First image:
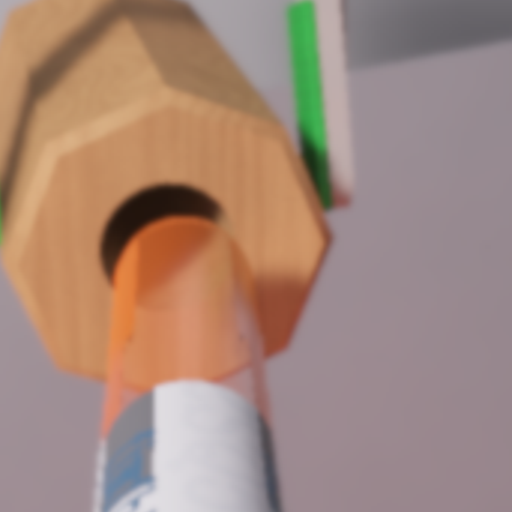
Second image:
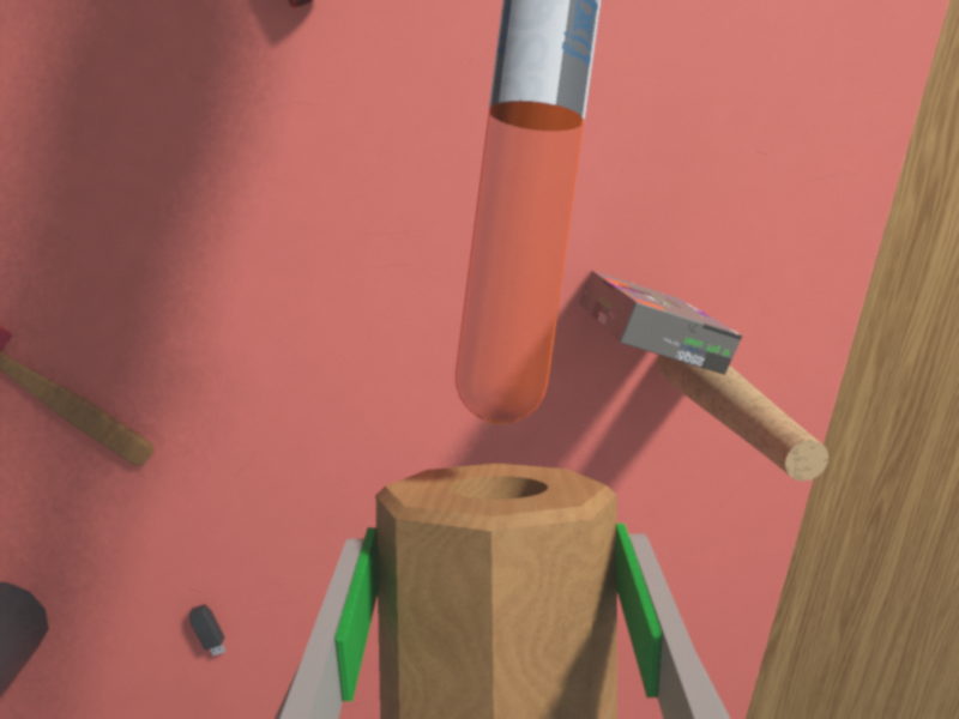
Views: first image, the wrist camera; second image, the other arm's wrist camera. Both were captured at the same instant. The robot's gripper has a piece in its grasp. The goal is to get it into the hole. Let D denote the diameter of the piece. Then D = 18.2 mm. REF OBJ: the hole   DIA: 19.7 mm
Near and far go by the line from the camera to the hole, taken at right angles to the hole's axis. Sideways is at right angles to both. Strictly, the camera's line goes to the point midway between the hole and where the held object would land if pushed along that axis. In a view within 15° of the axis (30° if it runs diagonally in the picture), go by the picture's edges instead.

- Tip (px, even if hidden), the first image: (184, 263)
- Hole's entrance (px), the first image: (167, 247)
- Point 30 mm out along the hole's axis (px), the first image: (201, 327)
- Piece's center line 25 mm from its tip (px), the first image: (185, 335)
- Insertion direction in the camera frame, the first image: [-0.17, -0.31, 0.93]
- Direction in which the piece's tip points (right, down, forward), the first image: [-0.03, -0.32, 0.95]
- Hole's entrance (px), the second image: (498, 486)
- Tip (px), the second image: (495, 422)
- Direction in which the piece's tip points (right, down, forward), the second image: [-0.13, 0.99, 0.06]
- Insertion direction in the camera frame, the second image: [0.01, 1.00, 0.05]
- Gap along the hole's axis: 13 mm
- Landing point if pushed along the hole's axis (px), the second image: (496, 489)
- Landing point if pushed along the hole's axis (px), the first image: (169, 231)
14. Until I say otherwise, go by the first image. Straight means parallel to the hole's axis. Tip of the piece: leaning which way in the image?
Right
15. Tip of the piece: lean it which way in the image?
Left
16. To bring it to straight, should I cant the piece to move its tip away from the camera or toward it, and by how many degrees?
Tip toward the camera, 3°
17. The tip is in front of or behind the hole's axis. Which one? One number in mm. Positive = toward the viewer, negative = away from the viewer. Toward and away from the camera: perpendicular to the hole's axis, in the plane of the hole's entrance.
2
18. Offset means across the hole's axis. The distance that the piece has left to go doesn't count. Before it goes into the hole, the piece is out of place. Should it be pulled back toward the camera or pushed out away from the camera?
Pushed out
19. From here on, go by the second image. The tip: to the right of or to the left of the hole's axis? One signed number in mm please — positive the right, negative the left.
0
